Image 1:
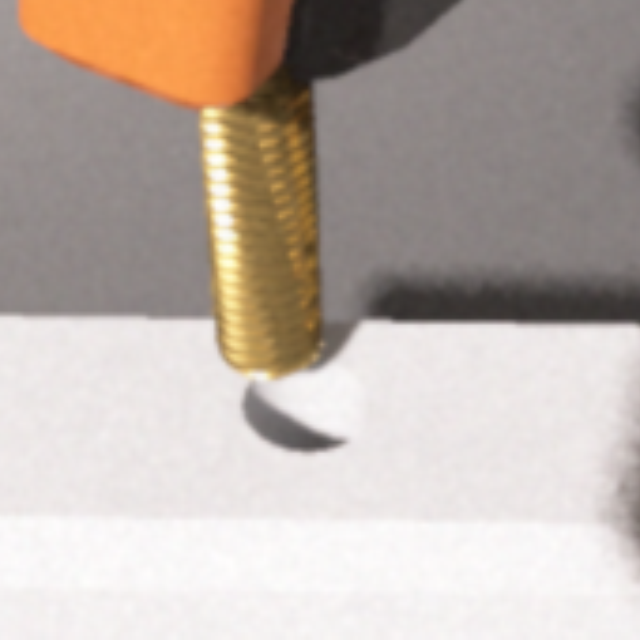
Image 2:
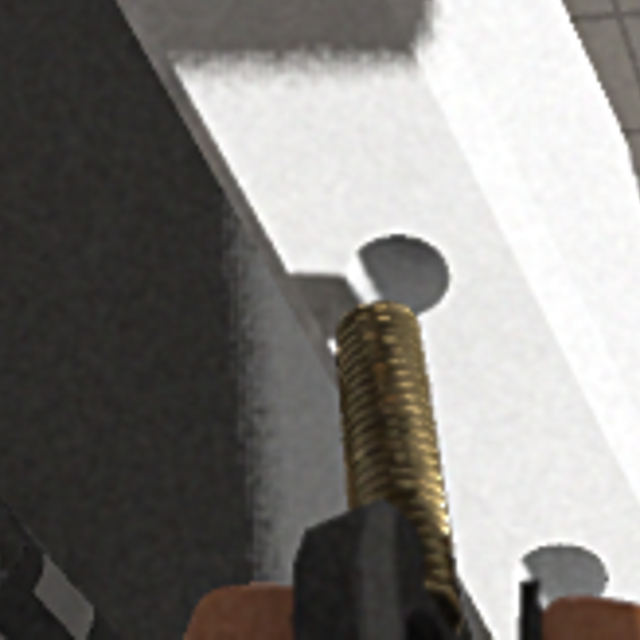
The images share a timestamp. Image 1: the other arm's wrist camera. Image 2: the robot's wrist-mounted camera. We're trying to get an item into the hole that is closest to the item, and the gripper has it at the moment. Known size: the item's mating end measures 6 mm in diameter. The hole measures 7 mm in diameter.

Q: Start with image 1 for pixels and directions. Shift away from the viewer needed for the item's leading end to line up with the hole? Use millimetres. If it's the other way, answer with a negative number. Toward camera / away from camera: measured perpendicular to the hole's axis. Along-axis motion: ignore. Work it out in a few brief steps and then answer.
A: Image 1: leading end at (269, 340), hole at (306, 404)
Image 2: leading end at (377, 333), hole at (398, 276)
Let g be the gap along the axis, d the offset away from image 1's camera, and s the offset to the right in image 1
s ≈ -2.1 mm
In image 1 it looks 3.1 mm out along the axis: 0.75 g + 0.66 d + 0.01 s = 3.1
In image 2 it looks -1.2 mm across the axis (right is positive): -0.91 d - 0.42 s = -1.2
Solving: g = 2.1 mm, d = 2.3 mm
So: -2.3
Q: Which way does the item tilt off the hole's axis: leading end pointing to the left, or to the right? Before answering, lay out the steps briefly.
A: Leading end at (269, 340)
10 mm back along its center line: (262, 199)
If it were straight, that would be at (273, 184)
The difference has a component of 10.6 px to the left
At about 19.12 px/mm, that's 10.6 / 19.12 = 0.6 mm
Its tail end leans asin(0.6 / 10) = 3° that way, so its leading end points to the right
So: right
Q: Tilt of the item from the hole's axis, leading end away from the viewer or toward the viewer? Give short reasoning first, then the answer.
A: Leading end at (269, 340)
10 mm back along its center line: (262, 199)
If it were straight, that would be at (273, 184)
The difference has a component of 13.6 px toward the viewer
At about 11.53 px/mm, that's 13.6 / 11.53 = 1.2 mm
Its tail end leans asin(1.2 / 10) = 7° that way, so its leading end points away from the viewer
So: away
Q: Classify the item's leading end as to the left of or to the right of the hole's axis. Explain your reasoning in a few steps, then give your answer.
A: Leading end at (269, 340), hole at (306, 404)
Gap along the axis ≈ 2.3 mm
Pushed straight in, it lands at (268, 374)
Its miss has a component of 38.3 px to the left
Scale that way ≈ 18.41 px/mm
Offset = 38.3 / 18.41 = 2.1 mm
So: left
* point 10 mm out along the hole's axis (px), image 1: (311, 248)
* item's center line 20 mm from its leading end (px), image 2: (406, 586)
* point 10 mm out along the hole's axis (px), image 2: (392, 386)
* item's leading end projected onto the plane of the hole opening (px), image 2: (379, 309)
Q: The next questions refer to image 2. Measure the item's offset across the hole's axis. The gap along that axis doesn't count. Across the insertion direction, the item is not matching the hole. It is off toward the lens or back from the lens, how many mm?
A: Back from the lens, 2.8 mm.
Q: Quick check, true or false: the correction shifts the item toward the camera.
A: True
